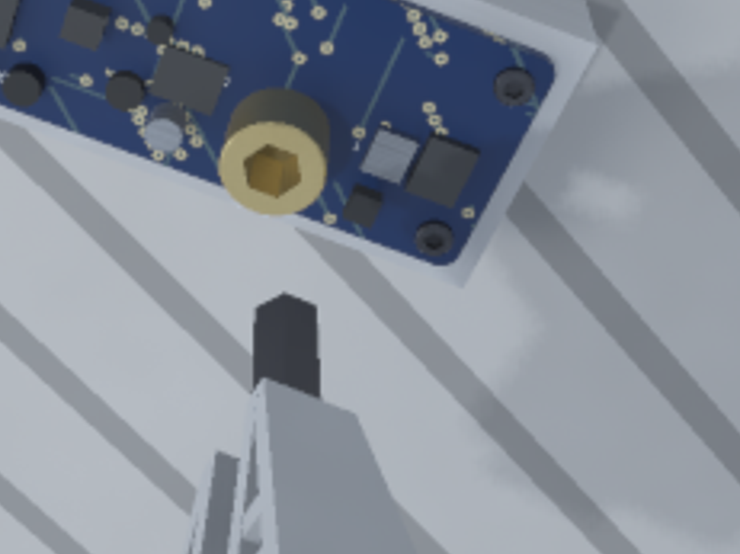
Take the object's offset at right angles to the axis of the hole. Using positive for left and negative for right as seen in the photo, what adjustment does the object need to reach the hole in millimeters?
+5 mm
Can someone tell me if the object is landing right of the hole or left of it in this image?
It's landing right of it.
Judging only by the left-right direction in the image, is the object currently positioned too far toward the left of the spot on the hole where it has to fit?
No
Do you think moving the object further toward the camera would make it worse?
No
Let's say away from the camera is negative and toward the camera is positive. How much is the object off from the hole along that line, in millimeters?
-2 mm
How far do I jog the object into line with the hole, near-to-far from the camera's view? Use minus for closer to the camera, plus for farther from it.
-2 mm
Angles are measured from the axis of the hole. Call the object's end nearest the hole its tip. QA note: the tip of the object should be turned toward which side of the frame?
Right
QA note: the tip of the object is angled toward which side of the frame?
Left
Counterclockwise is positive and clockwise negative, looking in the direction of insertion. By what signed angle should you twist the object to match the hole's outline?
+6.2°
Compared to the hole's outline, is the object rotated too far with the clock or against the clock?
with
